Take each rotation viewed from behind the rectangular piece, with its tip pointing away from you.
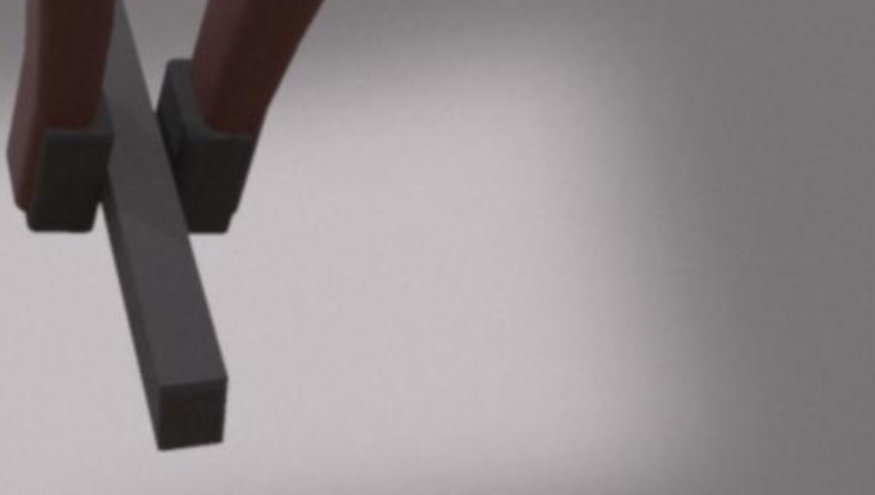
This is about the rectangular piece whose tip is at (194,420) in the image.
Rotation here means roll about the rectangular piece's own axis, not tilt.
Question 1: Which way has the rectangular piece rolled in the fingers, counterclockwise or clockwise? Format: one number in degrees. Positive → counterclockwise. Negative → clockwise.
-10
